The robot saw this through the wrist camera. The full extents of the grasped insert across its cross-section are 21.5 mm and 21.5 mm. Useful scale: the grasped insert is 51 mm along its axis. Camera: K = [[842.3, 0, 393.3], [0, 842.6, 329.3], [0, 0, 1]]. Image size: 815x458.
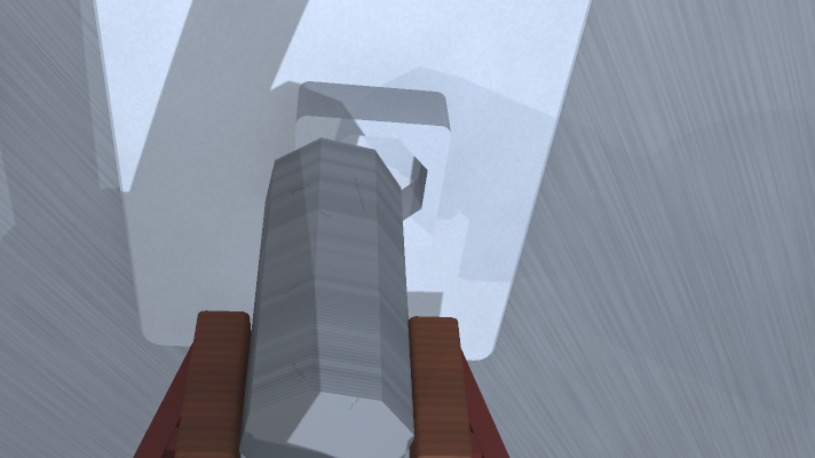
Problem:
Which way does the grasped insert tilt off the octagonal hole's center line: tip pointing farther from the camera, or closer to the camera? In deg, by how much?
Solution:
Closer, 3 deg
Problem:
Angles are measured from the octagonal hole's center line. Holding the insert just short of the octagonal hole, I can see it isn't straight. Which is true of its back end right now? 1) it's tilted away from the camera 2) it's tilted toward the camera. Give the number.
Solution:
1
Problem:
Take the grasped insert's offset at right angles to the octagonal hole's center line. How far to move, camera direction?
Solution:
13.4 mm away from the camera.
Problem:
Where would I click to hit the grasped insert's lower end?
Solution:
[332, 194]
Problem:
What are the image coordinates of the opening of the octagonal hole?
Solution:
[368, 185]
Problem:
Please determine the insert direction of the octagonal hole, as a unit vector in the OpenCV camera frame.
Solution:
[-0.04, -0.71, 0.71]
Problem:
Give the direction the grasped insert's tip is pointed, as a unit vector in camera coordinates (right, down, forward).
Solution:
[-0.03, -0.75, 0.66]
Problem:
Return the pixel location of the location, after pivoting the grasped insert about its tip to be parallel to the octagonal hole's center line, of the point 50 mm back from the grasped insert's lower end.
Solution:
[326, 426]
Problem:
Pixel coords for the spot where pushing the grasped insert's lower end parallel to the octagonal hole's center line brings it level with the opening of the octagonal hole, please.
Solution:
[334, 126]
